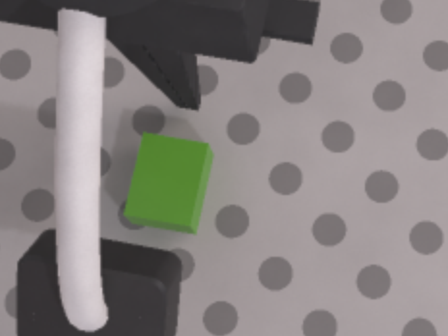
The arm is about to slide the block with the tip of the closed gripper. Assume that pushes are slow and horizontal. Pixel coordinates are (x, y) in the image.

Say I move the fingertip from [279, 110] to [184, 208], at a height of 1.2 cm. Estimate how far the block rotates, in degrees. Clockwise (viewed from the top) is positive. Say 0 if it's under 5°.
19
